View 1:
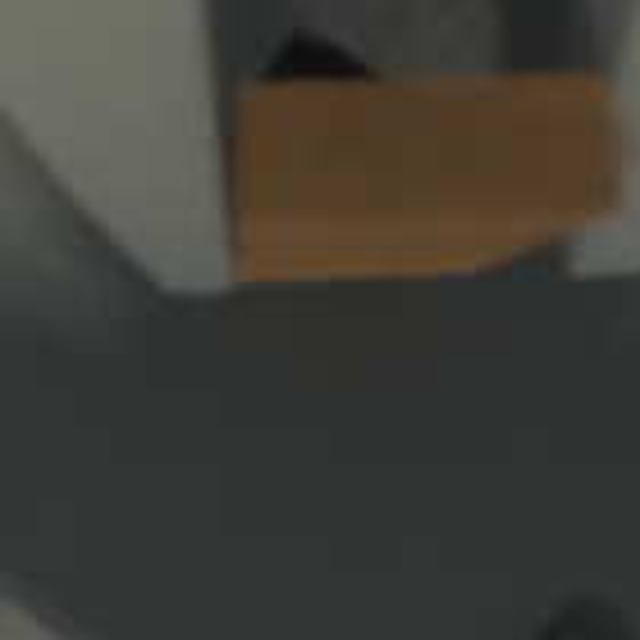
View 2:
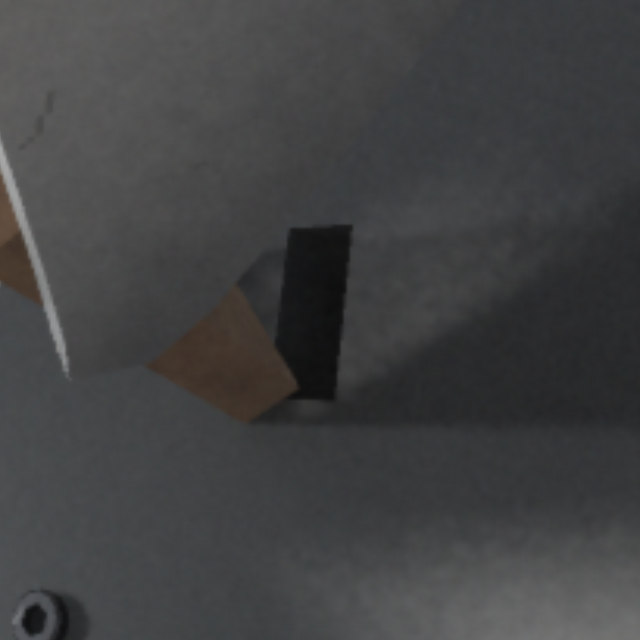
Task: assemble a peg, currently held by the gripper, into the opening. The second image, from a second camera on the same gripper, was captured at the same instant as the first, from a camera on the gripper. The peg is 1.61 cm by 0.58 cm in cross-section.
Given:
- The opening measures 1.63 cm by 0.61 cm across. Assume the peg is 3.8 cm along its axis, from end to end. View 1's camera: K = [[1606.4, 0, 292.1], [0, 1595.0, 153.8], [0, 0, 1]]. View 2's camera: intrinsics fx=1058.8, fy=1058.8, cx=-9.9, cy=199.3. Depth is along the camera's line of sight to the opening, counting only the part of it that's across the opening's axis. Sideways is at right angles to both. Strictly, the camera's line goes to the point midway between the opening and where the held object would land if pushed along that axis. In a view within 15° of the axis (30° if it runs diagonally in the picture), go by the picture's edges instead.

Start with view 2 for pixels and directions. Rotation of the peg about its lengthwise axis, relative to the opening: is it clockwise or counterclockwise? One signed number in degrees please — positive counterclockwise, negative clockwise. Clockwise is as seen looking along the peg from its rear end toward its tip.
36
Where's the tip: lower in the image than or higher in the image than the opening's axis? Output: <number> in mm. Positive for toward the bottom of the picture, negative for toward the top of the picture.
6.2
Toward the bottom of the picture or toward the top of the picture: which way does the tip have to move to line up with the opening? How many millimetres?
up, 6.2 mm
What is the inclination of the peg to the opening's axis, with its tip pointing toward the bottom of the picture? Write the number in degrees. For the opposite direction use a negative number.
-1
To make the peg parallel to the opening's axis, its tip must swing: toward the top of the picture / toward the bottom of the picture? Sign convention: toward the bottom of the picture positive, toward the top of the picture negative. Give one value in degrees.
1
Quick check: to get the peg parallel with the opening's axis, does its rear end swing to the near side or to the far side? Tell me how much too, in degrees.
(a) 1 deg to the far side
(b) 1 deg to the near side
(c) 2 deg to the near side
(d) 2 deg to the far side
d
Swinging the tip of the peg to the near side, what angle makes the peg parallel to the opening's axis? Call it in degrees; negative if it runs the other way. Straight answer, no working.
2
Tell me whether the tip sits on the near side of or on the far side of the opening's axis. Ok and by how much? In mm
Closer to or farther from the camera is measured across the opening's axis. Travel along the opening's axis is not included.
far side, 4.5 mm
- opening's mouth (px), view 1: (376,124)
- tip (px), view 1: (346,232)
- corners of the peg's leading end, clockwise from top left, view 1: (222,193), (464,185), (469,272), (225,281)
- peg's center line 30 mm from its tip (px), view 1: (404,172)
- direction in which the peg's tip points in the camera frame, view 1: [-0.06, 0.14, 0.99]
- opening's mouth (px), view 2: (310,310)
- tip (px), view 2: (230,334)
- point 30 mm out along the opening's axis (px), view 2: (131,155)
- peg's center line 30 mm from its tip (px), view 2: (44,204)
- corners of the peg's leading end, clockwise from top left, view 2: (169,287), (217,252), (299,387), (244,424)
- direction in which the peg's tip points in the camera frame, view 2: [0.60, 0.40, 0.69]
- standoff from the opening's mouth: 0.5 mm
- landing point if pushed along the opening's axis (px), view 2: (233,336)
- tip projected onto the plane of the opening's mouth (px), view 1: (345,233)
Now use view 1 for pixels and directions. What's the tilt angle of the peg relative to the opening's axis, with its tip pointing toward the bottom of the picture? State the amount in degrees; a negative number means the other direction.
0
